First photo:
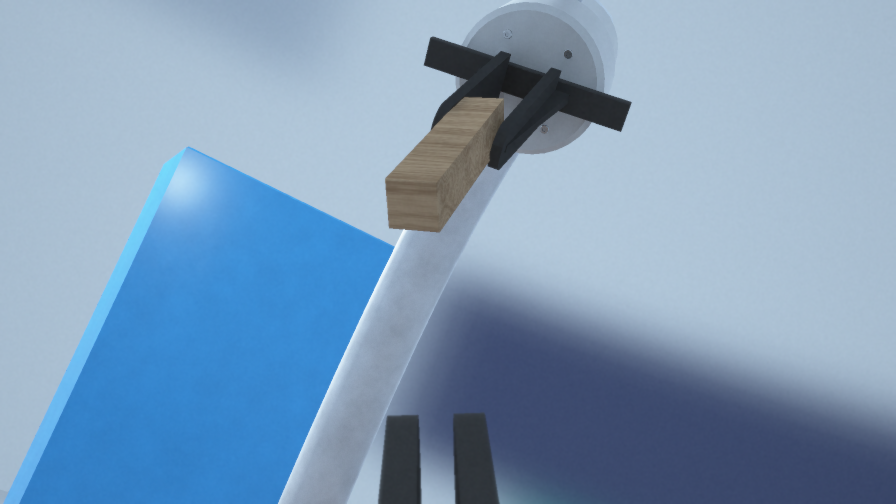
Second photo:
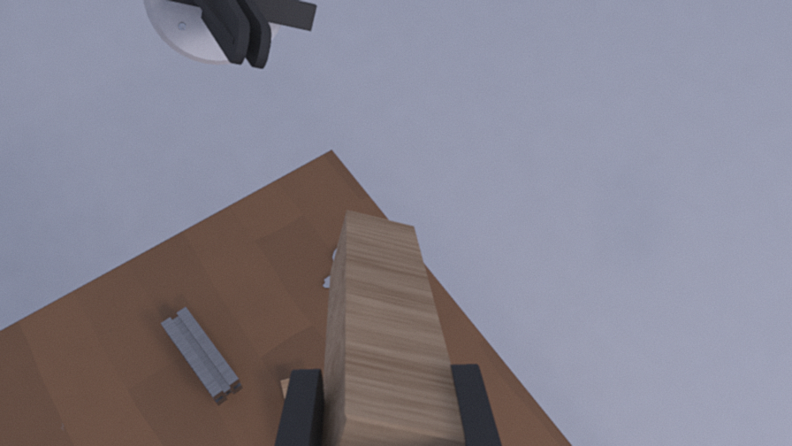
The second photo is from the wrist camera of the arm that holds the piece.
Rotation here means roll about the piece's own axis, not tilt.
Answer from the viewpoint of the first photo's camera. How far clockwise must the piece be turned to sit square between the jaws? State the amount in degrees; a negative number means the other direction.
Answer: +16
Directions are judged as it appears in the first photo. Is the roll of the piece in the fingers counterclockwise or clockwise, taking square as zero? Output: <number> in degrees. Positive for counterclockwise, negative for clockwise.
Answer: +16
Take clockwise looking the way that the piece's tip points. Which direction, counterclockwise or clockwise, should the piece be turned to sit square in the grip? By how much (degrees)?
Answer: Counterclockwise, 16°
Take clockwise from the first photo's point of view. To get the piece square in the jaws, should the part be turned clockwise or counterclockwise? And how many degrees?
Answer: Clockwise, 16°
